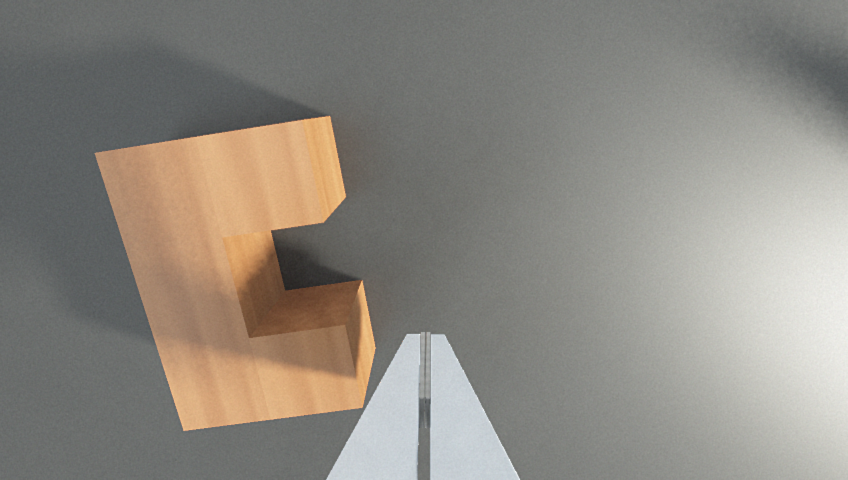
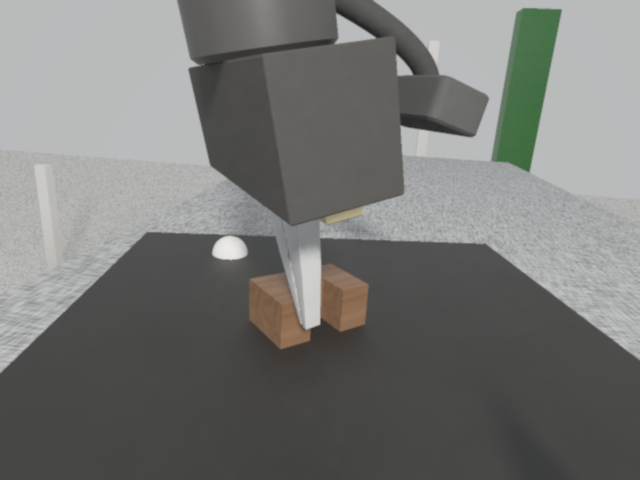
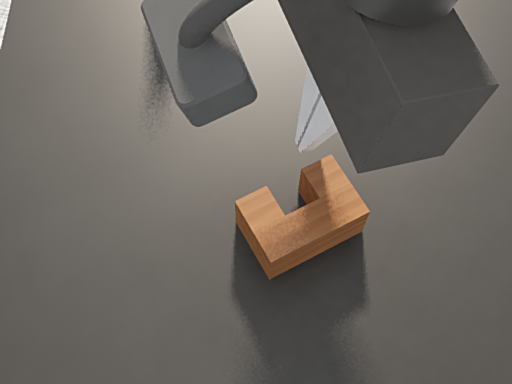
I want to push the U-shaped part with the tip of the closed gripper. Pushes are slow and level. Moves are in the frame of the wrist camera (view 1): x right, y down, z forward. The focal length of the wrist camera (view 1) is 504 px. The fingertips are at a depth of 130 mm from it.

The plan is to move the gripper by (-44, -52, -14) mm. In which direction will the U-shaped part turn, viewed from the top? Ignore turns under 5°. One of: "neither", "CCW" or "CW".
CCW

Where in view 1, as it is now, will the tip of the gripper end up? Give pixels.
(236, 131)

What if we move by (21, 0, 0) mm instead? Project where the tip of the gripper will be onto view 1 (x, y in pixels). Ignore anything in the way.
(507, 345)

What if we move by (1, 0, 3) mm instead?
(430, 343)

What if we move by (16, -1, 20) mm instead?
(478, 329)
